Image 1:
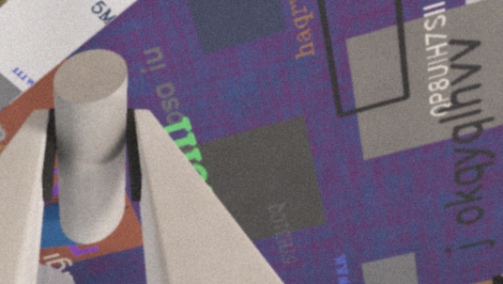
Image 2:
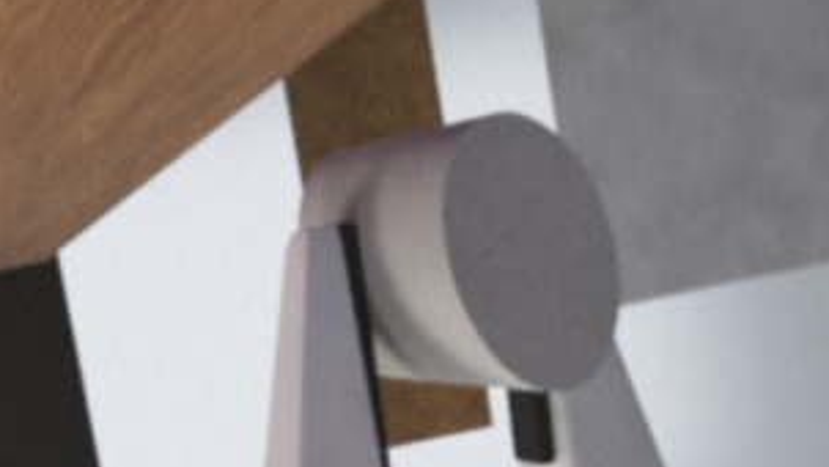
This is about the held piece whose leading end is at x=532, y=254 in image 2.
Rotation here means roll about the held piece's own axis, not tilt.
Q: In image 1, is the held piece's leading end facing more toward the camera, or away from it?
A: Away
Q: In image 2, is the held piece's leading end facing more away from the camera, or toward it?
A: Toward
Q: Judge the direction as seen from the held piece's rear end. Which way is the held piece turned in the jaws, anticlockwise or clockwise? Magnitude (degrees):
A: Clockwise, 13 degrees
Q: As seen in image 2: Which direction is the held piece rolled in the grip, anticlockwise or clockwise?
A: Anticlockwise
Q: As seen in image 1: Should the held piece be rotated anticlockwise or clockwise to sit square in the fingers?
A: Anticlockwise
